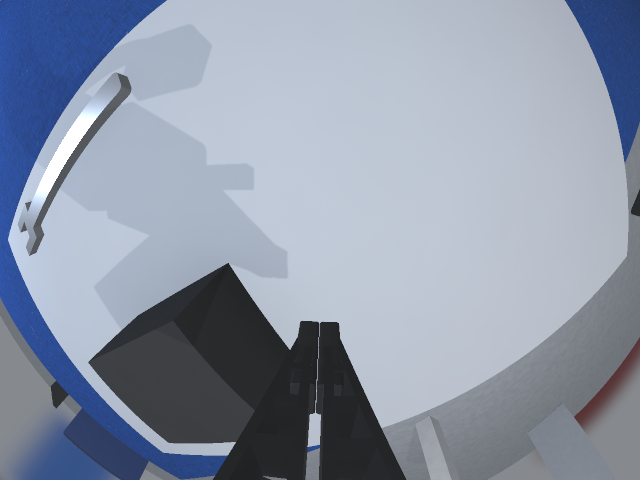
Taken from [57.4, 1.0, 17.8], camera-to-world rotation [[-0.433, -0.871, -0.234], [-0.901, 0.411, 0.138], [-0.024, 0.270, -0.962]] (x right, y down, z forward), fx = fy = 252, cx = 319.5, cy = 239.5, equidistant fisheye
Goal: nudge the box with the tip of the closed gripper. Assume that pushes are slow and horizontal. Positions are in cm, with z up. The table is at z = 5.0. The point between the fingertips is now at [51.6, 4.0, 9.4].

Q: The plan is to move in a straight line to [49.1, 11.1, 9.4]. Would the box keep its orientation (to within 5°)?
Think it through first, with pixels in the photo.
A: The push goes from [319, 336] to [225, 401].
In the photo, it goes mostly left.
The center of mass is at [189, 367]. Projected to the push's height, it's at [181, 381].
The push's line passes below the center of mass.
Pushing left, below the center of mass, turns it clockwise.
Answer: No.
